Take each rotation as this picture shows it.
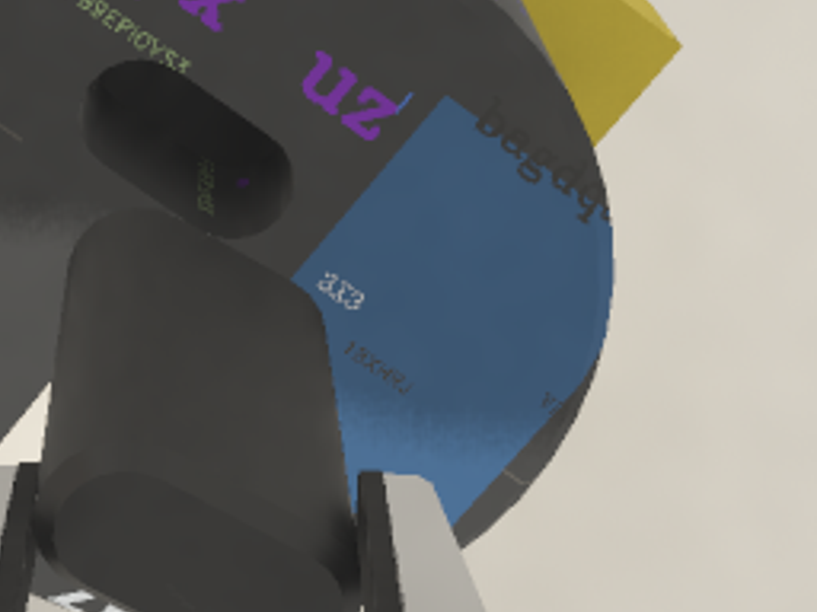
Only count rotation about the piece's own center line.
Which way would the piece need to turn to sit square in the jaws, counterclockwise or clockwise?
counterclockwise
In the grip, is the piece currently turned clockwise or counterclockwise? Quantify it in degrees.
clockwise, 30°
